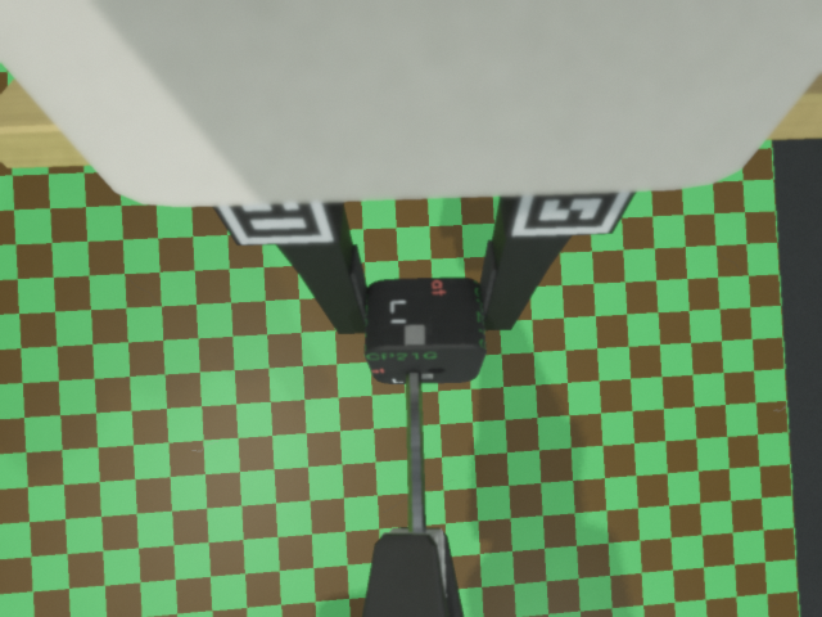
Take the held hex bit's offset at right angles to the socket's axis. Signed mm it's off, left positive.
5.2 mm
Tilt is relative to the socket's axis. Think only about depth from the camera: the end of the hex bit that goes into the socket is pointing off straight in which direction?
Toward the camera
